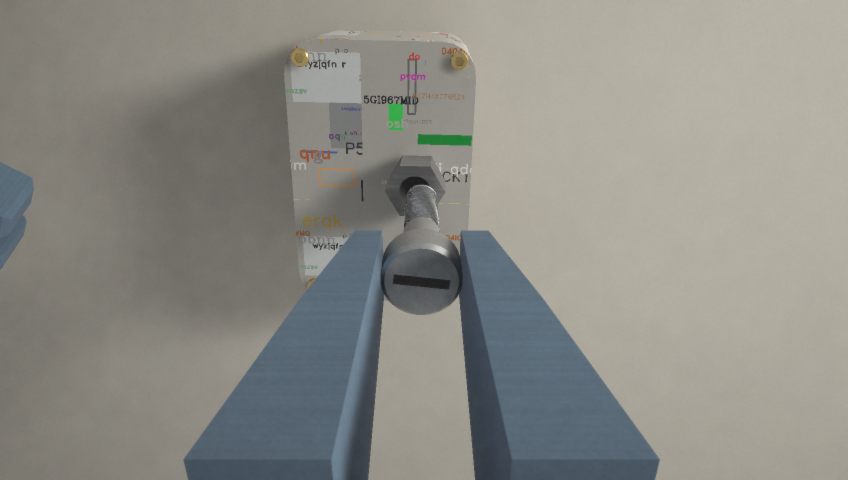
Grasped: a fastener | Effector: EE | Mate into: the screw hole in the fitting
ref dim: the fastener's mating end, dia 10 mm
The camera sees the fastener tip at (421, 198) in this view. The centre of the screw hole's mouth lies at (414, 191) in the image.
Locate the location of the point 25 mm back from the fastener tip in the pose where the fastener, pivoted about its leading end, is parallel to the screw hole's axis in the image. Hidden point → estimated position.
(418, 229)
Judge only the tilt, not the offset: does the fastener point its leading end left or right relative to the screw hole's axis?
Left
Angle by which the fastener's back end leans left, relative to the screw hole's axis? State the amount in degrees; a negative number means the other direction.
-2.2
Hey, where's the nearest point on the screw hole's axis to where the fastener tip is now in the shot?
(414, 197)
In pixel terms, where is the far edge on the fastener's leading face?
(419, 213)
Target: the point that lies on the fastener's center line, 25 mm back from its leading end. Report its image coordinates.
(421, 232)
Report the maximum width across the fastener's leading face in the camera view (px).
31
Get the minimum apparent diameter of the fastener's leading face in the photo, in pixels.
29
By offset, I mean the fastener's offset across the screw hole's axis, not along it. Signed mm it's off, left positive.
-2 mm
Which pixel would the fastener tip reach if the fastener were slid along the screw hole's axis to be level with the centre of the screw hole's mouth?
(422, 192)
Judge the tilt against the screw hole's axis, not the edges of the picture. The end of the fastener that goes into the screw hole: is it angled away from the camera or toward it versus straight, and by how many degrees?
Toward the camera, 1.7°
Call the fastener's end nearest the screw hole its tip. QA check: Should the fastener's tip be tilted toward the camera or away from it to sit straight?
The tip should be tilted 1.7° away from the camera.
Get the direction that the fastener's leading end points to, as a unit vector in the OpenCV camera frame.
[0.00, -0.43, 0.90]
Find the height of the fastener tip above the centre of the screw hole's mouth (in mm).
6
